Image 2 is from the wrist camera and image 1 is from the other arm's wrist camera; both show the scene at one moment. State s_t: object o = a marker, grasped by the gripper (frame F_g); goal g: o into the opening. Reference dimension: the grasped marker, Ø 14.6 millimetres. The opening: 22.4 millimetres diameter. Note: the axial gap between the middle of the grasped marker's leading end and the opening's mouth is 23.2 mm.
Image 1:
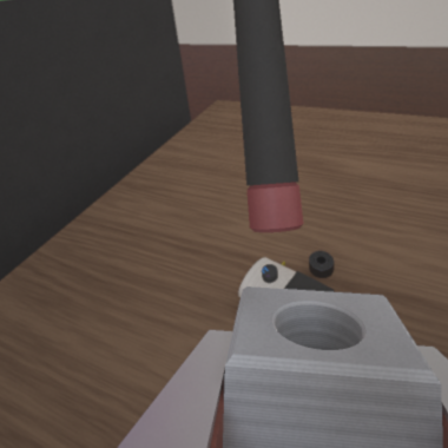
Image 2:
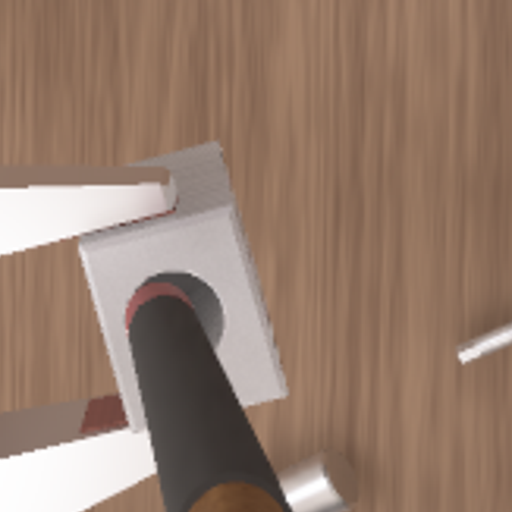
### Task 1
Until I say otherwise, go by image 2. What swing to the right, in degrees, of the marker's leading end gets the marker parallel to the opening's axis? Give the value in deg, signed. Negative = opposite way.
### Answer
6

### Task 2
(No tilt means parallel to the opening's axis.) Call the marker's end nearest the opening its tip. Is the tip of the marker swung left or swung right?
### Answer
It's swung left.

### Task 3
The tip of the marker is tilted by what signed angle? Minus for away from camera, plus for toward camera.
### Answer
-9°

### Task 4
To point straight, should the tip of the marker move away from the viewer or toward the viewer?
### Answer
toward

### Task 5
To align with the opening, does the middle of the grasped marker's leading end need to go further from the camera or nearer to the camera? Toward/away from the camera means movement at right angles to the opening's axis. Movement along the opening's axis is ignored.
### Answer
further

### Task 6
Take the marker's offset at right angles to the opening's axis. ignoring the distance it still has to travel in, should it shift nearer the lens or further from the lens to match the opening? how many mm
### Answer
further from the lens, 10 mm
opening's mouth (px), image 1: (317, 322)
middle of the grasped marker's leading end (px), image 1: (276, 229)
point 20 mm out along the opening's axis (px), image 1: (318, 243)
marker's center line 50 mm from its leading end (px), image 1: (260, 54)
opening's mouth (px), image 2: (176, 321)
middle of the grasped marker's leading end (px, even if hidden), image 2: (159, 317)
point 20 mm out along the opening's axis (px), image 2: (177, 362)
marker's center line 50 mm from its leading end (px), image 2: (189, 405)
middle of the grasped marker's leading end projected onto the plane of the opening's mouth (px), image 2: (160, 274)
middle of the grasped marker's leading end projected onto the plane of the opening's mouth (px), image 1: (275, 320)

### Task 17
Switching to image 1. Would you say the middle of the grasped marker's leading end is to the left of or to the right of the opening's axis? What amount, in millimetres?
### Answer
left, 11 mm

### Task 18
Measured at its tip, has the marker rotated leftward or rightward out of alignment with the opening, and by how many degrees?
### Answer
Rightward, 7°
